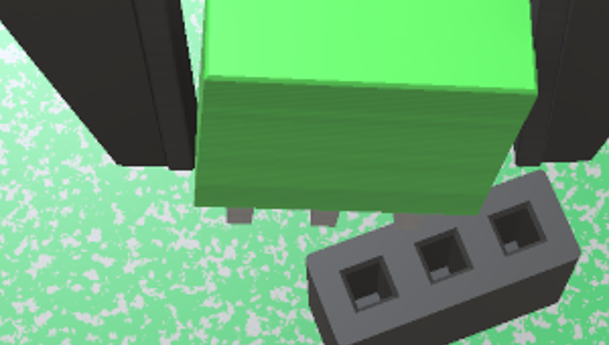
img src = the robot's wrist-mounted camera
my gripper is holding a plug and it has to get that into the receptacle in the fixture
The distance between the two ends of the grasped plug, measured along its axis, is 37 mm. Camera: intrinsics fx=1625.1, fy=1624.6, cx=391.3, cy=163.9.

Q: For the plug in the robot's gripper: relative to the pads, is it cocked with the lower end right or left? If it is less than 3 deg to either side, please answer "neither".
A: left

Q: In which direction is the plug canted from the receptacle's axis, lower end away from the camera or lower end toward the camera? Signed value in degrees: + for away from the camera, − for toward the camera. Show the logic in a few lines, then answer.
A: If it were straight, the plug would be seen about 18° from end-on
It's seen about 23° from end-on
Its top leans 23 - 18 = 5° away from the camera, so its lower end points toward the camera
Final answer: -5

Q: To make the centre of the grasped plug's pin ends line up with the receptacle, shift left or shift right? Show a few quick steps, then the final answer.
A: Lower end at (322,214), receptacle at (443,256)
Gap along the axis ≈ 7.5 mm
Pushed straight in, it lands at (323,238)
Its miss has a component of 121.2 px left
Scale that way ≈ 10.02 px/mm
Offset = 121.2 / 10.02 = 12.1 mm
Final answer: right

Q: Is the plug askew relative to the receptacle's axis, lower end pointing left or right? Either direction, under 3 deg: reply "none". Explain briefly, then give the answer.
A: Lower end at (322,214)
30 mm back along its center line: (362,72)
If it were straight, that would be at (318,94)
The difference has a component of 41.1 px right
At about 12.73 px/mm, that's 41.1 / 12.73 = 3.2 mm
Its top leans asin(3.2 / 30) = 6° that way, so its lower end points left
Final answer: left

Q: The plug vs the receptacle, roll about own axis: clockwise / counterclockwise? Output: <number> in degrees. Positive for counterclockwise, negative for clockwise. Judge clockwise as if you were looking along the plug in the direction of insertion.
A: -21

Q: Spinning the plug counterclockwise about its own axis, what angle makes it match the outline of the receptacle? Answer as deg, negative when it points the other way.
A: 21

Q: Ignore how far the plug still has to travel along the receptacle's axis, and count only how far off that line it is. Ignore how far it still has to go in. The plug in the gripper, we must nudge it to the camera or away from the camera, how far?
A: To the camera, 0.8 mm.

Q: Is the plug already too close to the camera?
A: No

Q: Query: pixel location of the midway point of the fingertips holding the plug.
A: (354,136)

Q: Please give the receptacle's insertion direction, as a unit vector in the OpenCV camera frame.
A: [-0.03, 0.34, 0.94]

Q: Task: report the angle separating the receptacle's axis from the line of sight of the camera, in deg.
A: 17 deg

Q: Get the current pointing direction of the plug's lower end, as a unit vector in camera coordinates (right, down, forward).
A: [-0.14, 0.40, 0.90]
